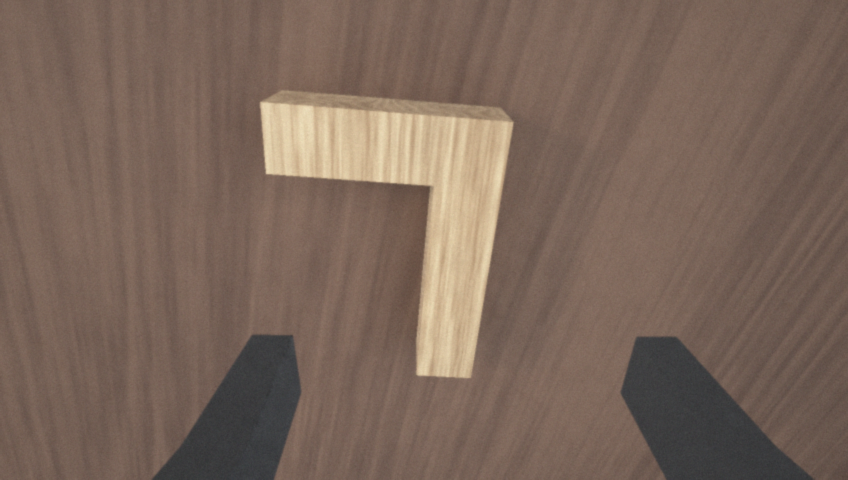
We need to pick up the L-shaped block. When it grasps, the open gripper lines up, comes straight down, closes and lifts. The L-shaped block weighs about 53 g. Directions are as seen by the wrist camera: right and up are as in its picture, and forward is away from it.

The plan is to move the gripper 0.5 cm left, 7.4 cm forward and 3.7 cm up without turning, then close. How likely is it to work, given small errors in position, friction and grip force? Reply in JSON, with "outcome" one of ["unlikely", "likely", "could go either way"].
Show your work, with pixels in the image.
Open fingertips: [337, 212] and [525, 214]
Their height above the table: 0.8 cm
Way in: clear.
The fingers overlap it by 1.6 cm from their tips.
Width at the pads: 2.2 cm
Once gripped, the pads press on it head-on.
Weight: about 53 g
Center of mass: [424, 215], 1.3 cm horizontally from the middle of where it's gripped
The pads can hold that.
Answer: {"outcome": "likely"}

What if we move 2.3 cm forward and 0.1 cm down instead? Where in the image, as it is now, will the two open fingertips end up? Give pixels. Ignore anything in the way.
[321, 344] and [589, 345]

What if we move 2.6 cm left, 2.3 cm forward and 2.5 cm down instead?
[226, 436] and [494, 436]

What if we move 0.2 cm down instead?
[296, 372] and [626, 373]
